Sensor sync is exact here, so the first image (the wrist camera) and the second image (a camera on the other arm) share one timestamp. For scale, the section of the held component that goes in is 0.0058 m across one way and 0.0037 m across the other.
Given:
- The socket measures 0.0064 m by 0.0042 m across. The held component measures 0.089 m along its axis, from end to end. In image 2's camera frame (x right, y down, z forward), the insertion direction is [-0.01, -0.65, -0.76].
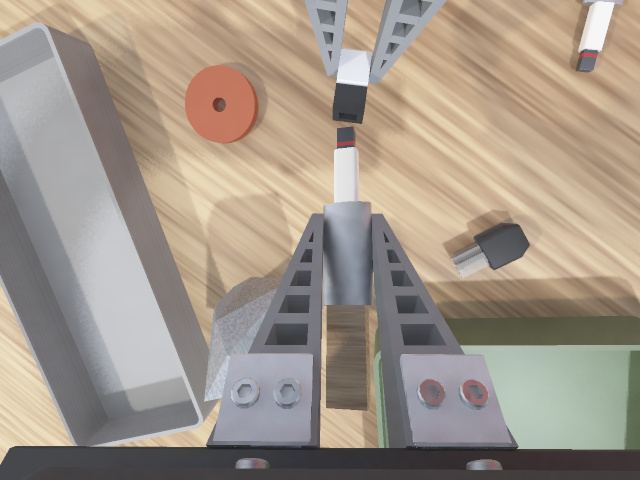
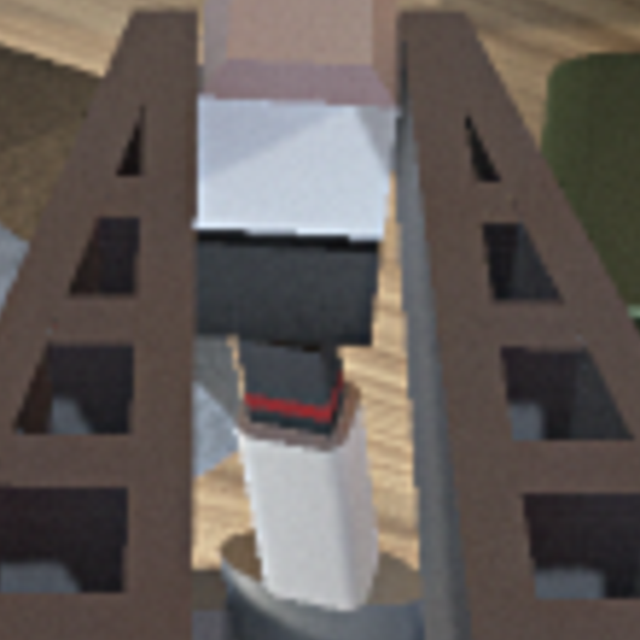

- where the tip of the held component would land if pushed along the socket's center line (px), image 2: (288, 281)
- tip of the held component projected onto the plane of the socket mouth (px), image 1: (348, 116)
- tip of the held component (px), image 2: (285, 325)
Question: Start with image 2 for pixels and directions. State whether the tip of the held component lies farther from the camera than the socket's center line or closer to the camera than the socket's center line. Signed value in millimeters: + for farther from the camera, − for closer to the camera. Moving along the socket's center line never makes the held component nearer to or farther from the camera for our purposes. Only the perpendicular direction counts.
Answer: 0.2
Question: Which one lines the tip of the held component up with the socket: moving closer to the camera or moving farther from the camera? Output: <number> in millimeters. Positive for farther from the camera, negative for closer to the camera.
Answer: -0.2
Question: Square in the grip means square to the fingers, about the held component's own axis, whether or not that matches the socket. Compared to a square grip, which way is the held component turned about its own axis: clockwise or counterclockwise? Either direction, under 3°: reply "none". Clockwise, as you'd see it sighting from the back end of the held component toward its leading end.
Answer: counterclockwise
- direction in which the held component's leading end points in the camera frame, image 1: [0.00, -0.97, 0.24]
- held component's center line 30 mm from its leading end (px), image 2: (325, 587)
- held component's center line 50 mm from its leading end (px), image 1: (347, 272)
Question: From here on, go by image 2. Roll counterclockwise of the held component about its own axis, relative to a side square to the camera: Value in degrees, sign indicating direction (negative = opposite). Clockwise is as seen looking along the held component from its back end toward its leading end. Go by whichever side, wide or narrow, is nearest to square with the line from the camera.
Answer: 23
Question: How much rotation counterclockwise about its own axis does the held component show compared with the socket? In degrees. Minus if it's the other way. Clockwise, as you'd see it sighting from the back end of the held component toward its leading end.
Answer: 14
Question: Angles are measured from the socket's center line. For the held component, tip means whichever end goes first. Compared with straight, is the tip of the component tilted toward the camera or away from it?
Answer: The tip is tilted 5° away from the camera.
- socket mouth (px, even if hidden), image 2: (286, 284)
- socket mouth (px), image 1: (347, 116)
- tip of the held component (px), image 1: (346, 129)
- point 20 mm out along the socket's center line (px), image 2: (276, 452)
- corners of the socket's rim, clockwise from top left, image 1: (338, 112), (357, 114), (356, 120), (338, 118)
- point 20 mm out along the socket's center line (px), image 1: (340, 171)
